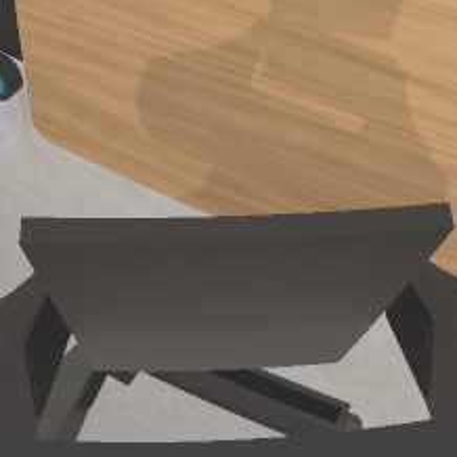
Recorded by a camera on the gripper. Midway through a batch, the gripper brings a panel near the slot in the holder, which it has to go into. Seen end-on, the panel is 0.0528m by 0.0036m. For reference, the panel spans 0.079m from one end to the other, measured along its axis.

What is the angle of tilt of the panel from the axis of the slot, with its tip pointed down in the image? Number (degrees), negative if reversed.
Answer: 1.0
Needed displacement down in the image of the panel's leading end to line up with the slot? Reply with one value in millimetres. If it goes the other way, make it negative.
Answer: 1
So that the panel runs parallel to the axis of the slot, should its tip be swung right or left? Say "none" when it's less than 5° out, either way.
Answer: none
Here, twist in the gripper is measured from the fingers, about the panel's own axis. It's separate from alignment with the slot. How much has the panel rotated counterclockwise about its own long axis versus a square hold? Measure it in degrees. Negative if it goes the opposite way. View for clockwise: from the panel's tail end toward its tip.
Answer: 0.0
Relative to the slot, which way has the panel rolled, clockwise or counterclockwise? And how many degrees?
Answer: counterclockwise, 27.6°
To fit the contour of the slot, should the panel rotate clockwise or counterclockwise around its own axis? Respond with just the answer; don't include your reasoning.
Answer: clockwise
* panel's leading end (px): (217, 362)
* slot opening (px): (228, 371)
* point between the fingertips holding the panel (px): (227, 297)
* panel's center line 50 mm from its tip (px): (229, 299)
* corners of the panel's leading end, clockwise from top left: (95, 355), (336, 347), (337, 362), (95, 371)
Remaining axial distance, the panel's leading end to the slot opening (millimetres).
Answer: Can't tell exactly from nearly end-on: probably 0 to 18 mm. A side view would help.
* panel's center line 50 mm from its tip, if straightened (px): (208, 304)
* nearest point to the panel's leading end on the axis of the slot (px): (228, 368)
